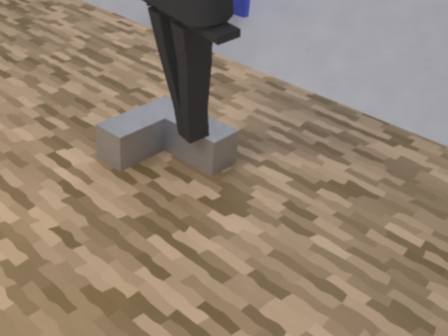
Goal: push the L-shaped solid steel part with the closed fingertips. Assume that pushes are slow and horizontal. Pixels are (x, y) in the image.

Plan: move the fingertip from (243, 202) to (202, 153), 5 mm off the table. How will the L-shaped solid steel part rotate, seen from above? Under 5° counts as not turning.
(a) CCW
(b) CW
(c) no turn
a
